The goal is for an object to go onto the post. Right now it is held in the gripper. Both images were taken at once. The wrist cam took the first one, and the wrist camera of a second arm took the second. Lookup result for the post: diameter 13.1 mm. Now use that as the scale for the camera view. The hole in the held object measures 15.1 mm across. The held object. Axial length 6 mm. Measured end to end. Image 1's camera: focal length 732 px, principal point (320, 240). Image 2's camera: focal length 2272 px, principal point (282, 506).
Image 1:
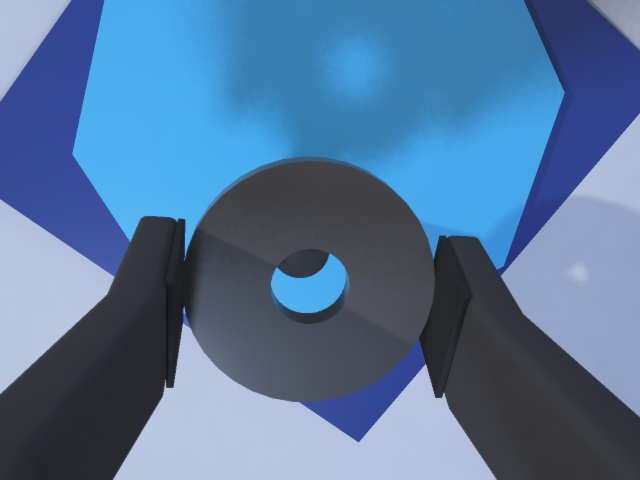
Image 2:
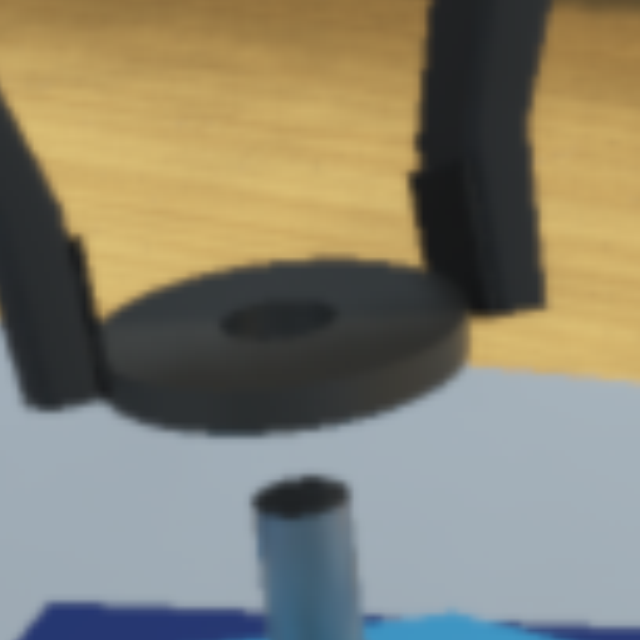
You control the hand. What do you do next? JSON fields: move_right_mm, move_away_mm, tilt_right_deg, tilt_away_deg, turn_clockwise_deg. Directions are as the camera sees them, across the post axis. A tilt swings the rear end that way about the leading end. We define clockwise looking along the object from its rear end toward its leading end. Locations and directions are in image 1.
{"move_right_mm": 0.0, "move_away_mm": -0.6, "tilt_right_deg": 1, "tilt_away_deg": 0, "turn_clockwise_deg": 0}
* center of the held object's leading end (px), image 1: (308, 277)
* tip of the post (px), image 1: (300, 250)
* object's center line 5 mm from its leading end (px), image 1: (309, 285)
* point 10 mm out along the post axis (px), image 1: (304, 262)
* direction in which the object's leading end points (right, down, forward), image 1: [-0.09, -0.26, 0.96]
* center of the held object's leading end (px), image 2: (283, 363)
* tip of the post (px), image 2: (300, 497)
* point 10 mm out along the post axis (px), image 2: (292, 426)
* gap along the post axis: 18.7 mm
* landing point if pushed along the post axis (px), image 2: (298, 495)
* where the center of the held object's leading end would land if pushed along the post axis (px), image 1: (301, 252)
